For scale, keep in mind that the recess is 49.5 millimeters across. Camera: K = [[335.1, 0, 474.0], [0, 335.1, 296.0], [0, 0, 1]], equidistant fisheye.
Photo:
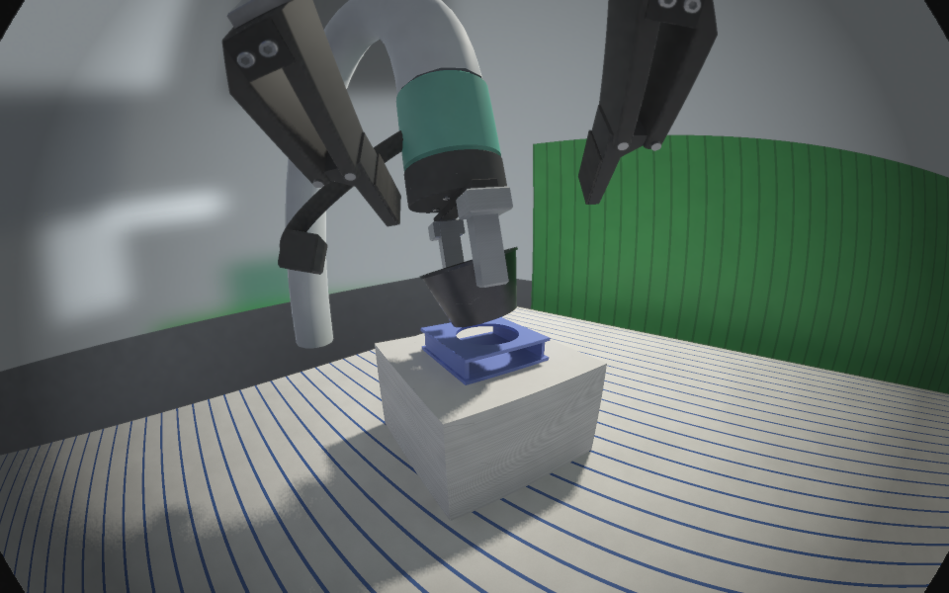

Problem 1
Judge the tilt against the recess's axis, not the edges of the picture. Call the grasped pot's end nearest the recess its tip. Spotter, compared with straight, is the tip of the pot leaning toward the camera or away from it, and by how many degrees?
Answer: Toward the camera, 6°
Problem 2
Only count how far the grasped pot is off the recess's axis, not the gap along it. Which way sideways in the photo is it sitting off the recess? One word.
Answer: left
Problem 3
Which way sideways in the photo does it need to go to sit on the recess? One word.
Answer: right
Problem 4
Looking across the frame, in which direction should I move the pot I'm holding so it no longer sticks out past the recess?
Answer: To the right.
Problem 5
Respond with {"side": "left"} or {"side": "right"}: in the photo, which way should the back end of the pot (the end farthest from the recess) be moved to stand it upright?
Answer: {"side": "right"}
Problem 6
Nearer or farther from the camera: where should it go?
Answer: farther
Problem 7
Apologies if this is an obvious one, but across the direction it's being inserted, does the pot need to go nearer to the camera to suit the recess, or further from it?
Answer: further
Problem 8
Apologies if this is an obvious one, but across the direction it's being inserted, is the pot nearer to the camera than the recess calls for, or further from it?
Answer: nearer
